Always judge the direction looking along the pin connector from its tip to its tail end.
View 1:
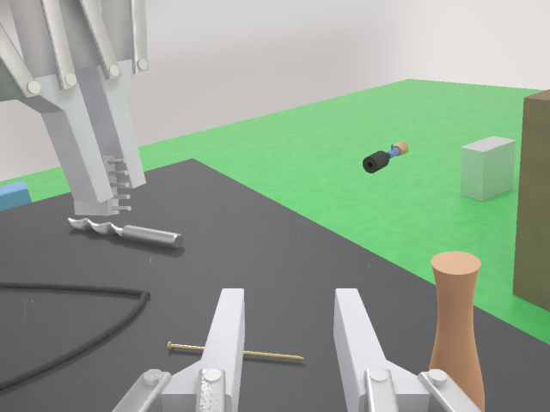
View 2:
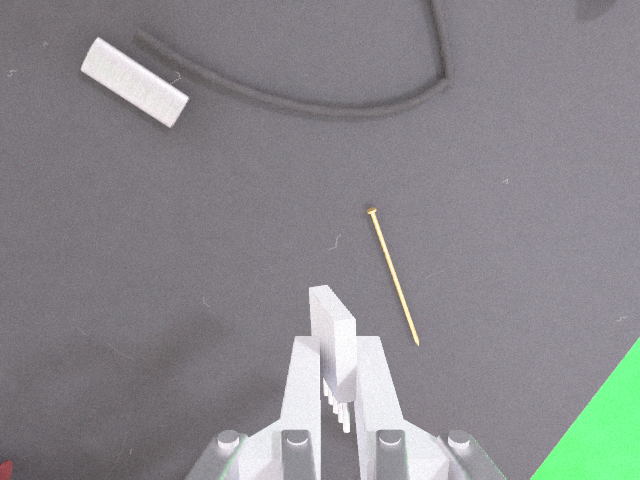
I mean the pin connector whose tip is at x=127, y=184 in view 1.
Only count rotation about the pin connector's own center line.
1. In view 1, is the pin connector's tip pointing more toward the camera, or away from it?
toward

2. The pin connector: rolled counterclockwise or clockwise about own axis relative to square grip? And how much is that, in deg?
clockwise, 16 deg

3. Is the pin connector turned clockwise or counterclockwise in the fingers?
clockwise
